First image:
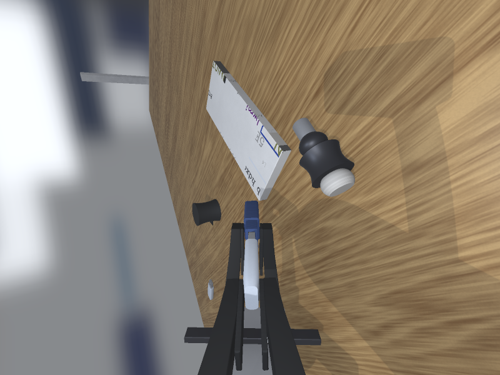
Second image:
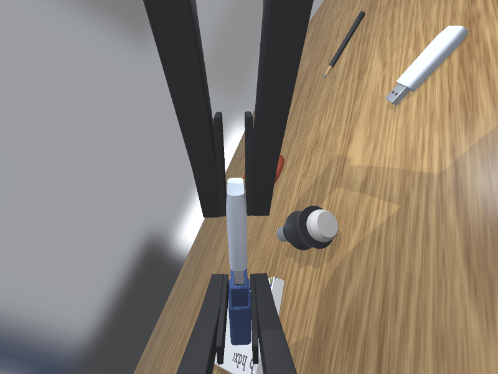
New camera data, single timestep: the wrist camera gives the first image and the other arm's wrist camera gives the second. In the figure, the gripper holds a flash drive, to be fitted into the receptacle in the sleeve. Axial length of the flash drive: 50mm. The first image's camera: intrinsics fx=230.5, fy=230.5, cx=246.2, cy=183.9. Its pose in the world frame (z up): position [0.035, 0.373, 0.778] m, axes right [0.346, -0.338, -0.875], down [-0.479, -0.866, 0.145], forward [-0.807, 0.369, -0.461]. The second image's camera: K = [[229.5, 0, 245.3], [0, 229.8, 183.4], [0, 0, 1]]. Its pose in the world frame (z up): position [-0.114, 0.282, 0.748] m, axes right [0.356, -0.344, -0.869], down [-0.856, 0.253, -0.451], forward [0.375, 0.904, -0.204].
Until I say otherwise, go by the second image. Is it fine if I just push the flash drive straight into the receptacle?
Yes. It's lined up and straight, so guide it straight in.

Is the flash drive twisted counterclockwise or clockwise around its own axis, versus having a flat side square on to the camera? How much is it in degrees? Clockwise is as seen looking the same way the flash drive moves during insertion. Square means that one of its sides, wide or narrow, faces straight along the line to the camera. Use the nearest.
1 degree clockwise

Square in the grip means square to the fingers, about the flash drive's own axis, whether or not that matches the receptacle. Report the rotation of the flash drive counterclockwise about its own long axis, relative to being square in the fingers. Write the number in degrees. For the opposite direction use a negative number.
0
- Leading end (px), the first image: [252, 239]
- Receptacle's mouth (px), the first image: [251, 239]
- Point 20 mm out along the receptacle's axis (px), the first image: [251, 258]
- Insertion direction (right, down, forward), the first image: [0.02, -0.35, 0.94]
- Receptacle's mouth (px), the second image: [238, 274]
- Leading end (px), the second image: [239, 274]
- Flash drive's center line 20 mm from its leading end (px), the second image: [237, 243]
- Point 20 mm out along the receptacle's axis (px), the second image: [238, 243]
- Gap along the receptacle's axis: 0.2 mm
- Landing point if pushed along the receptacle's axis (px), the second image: [239, 274]
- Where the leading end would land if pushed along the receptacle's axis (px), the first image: [252, 239]

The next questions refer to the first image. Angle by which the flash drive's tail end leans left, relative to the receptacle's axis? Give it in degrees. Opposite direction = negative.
0
